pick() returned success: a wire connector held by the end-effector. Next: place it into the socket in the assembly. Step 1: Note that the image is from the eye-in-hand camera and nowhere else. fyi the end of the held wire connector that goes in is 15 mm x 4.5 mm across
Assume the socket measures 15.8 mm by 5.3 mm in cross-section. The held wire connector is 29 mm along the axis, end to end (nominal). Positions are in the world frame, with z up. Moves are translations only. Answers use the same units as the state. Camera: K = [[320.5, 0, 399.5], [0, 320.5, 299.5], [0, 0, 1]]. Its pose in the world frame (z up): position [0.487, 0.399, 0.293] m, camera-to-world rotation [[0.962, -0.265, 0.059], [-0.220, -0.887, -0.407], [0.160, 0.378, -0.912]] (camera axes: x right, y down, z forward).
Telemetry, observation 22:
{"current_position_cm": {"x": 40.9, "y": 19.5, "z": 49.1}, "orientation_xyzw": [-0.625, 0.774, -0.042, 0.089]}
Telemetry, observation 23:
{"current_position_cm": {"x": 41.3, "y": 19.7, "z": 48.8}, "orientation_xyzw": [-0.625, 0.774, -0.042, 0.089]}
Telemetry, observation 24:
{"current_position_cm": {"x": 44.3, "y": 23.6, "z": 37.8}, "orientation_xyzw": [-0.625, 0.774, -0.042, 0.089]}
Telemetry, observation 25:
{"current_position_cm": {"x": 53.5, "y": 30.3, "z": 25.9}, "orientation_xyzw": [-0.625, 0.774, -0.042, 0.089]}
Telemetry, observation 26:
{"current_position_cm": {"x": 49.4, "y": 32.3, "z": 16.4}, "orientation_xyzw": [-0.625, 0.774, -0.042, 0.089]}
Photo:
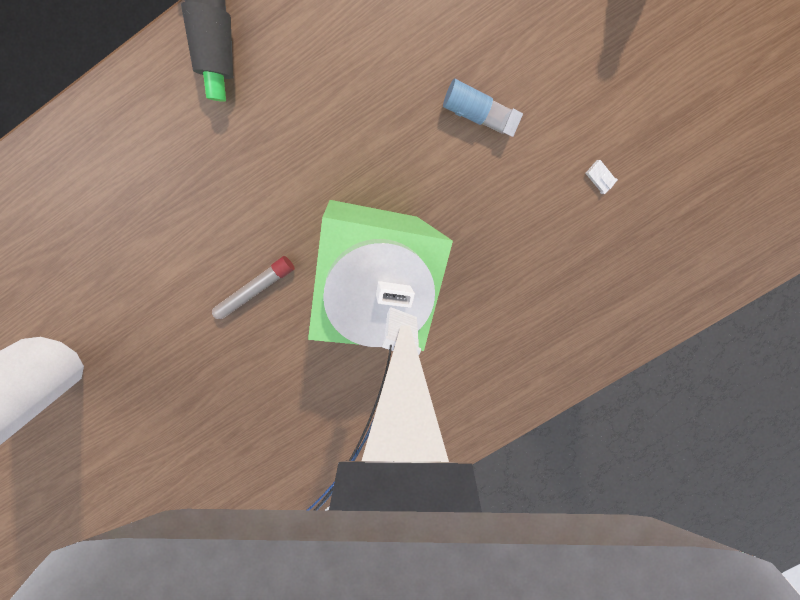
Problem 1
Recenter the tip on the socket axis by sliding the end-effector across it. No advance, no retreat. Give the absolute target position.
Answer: {"x": 49.4, "y": 32.5, "z": 16.4}
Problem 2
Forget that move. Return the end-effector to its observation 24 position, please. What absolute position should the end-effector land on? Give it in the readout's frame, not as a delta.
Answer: {"x": 44.3, "y": 23.6, "z": 37.8}
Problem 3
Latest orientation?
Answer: [-0.625, 0.774, -0.042, 0.089]
